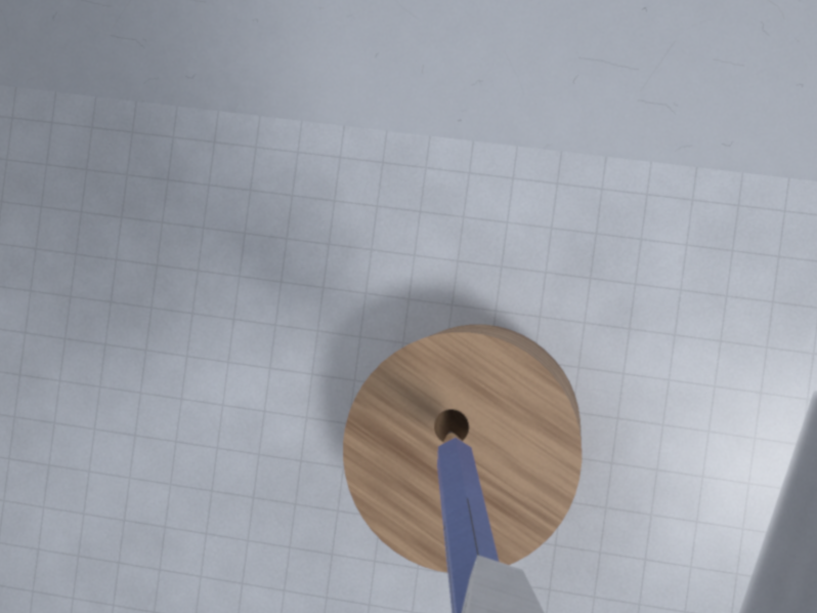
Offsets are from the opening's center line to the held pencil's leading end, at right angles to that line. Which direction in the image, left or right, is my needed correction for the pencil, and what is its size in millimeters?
Left, 1 mm
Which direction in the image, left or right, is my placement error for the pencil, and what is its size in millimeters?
Right, 1 mm
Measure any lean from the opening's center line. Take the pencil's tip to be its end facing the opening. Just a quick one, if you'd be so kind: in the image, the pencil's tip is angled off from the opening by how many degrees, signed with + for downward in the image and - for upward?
-6°
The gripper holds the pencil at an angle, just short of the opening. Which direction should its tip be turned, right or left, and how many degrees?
Right, 11 degrees
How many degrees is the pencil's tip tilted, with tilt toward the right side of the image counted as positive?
-11°
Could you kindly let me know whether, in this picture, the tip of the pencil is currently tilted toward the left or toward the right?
The tip is tilted toward the left.
